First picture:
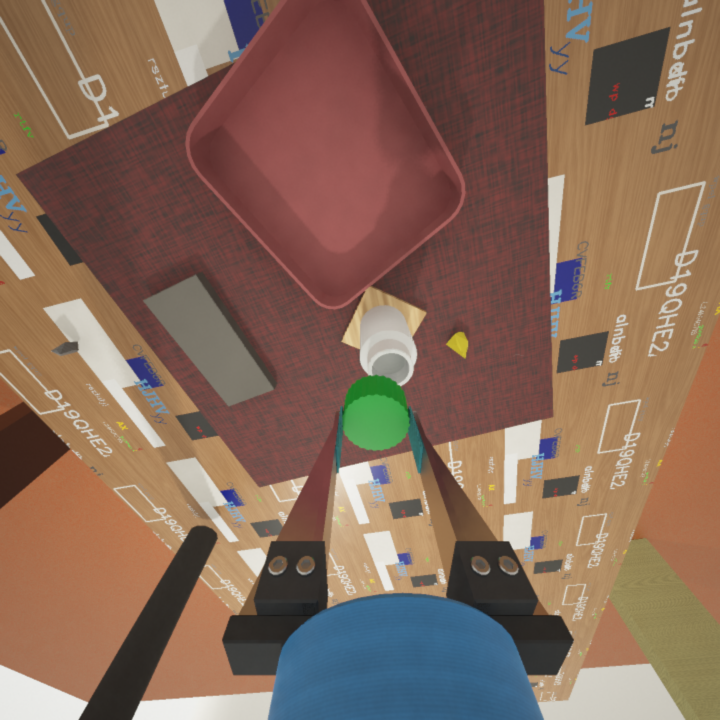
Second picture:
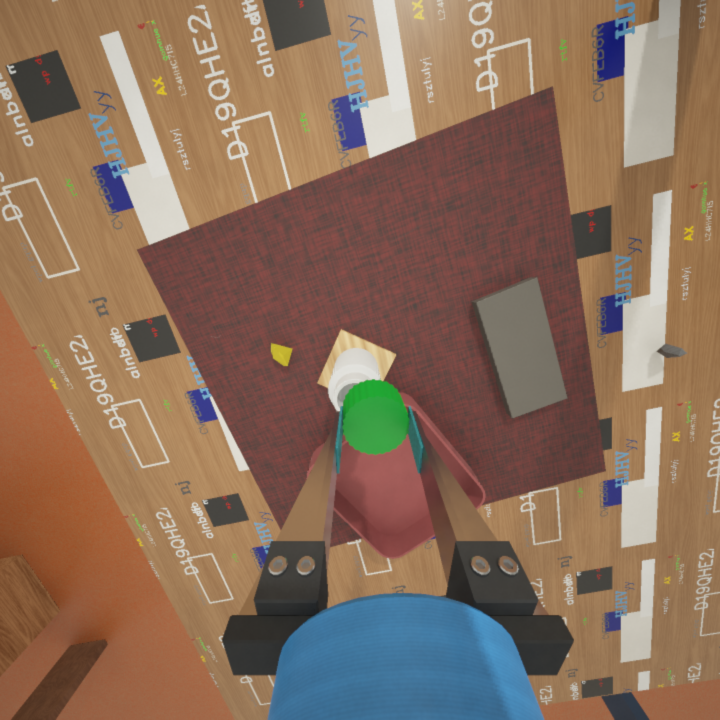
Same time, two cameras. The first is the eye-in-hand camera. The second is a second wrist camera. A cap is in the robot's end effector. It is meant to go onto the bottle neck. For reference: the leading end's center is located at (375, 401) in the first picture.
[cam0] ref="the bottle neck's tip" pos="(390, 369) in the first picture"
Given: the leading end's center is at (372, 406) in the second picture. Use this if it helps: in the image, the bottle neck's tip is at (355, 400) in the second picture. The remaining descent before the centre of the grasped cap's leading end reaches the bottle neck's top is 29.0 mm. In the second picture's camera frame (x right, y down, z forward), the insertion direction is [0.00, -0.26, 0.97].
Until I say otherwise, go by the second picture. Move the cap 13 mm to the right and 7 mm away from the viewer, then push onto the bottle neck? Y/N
No. That move goes the wrong way. Swing the cap's rear end 2.6 deg to the left and 4.8 deg toward the viewer, pivoting on its leading end. Shift the cap 13 mm to the left and 7 mm away from the viewer. Then slide it straight on.
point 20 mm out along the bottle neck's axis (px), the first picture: (393, 384)
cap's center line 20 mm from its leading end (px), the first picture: (375, 419)
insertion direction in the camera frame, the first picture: [0.00, -0.48, 0.88]
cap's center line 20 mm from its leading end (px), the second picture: (375, 422)
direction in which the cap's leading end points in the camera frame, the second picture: [-0.05, -0.34, 0.94]
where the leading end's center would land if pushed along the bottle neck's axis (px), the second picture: (371, 390)
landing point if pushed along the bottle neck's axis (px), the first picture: (373, 378)
